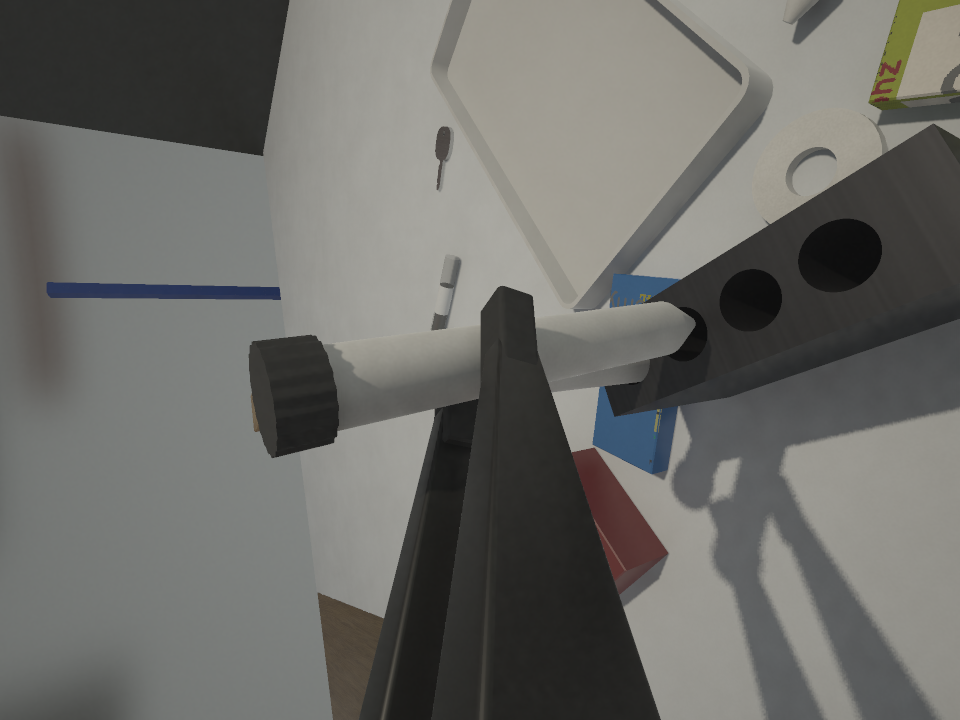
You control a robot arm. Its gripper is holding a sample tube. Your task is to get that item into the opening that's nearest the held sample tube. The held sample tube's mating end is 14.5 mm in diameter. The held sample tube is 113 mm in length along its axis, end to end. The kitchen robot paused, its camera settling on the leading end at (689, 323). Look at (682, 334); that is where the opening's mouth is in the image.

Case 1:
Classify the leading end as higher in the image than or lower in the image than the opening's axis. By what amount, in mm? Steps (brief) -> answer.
Leading end at (689, 323), opening at (682, 334)
Gap along the axis ≈ 1.5 mm
Pushed straight in, it lands at (692, 323)
Its miss has a component of 10.4 px up in the image
Scale that way ≈ 3.48 px/mm
Offset = 10.4 / 3.48 = 3.0 mm
=> Higher, 3.0 mm
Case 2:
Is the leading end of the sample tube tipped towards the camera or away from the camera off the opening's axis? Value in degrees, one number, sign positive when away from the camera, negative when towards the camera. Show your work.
If it were straight, the sample tube would be seen about 35° from end-on
It's seen about 32° from end-on
Its back end leans 35 - 32 = 3° towards the camera, so its leading end points away from the camera
=> 3
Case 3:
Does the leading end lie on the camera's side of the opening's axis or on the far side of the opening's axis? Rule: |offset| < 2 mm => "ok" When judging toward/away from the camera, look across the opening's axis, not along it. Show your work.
Leading end at (689, 323), opening at (682, 334)
Gap along the axis ≈ 1.5 mm
Pushed straight in, it lands at (692, 323)
Its miss has a component of 10.9 px towards the camera
Scale that way ≈ 3.11 px/mm
Offset = 10.9 / 3.11 = 3.5 mm
=> Camera's side
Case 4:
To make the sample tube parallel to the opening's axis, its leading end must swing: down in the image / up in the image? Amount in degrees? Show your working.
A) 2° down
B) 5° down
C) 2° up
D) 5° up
Leading end at (689, 323)
50 mm back along its center line: (561, 346)
If it were straight, that would be at (554, 327)
The difference has a component of 19.4 px down in the image
At about 4.42 px/mm, that's 19.4 / 4.42 = 4.4 mm
Its back end leans asin(4.4 / 50) = 5° that way, so its leading end points up in the image
=> B
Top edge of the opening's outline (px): (681, 306)
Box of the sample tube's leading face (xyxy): [683, 317, 695, 329]
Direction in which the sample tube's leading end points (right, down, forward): [0.82, -0.15, 0.55]
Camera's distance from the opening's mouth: 15.2 cm
